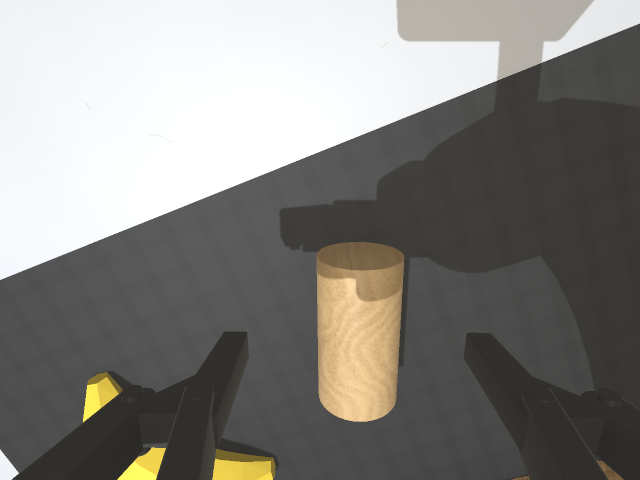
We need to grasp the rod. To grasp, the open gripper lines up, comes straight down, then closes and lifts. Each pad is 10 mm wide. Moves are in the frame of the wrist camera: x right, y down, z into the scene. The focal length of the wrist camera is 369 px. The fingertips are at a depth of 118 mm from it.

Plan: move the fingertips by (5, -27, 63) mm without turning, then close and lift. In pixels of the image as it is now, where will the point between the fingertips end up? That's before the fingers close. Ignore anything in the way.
(354, 253)

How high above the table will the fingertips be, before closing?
7 mm

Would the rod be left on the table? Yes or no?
No
